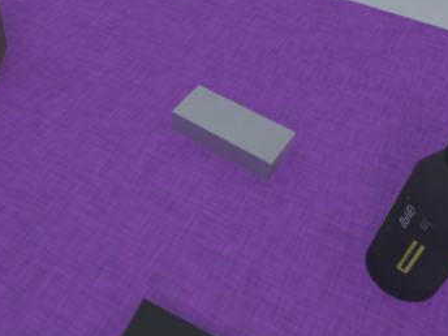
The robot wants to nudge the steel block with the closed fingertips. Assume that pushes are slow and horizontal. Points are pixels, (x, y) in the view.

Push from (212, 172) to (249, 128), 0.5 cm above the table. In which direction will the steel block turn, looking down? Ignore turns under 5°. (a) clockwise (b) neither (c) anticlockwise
c
